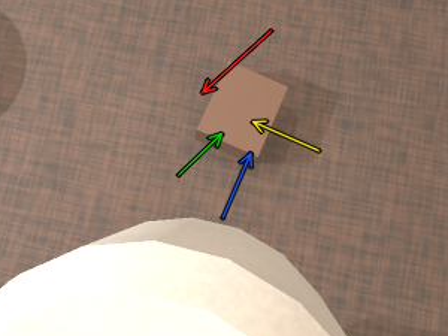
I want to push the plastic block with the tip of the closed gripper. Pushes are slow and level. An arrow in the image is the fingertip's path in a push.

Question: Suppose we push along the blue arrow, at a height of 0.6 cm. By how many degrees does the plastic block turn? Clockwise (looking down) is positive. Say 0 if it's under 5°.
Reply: -17

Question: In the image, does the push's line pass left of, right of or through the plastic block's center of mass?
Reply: Right of it

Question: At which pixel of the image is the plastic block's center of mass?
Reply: (239, 113)

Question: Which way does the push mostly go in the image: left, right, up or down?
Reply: up

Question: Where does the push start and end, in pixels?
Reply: From (222, 218) to (250, 153)
